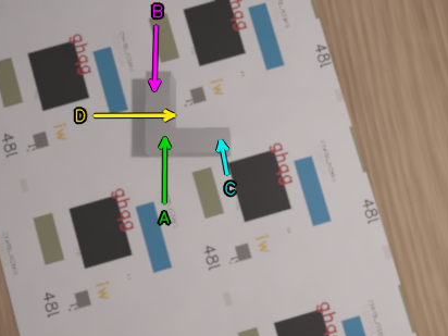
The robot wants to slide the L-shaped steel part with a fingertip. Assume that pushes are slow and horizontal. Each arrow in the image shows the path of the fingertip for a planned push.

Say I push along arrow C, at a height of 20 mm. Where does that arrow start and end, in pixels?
From (227, 173) to (220, 141)

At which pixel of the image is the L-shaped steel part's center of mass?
(178, 126)

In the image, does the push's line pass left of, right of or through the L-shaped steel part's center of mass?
Right of it

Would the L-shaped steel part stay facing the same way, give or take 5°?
No.
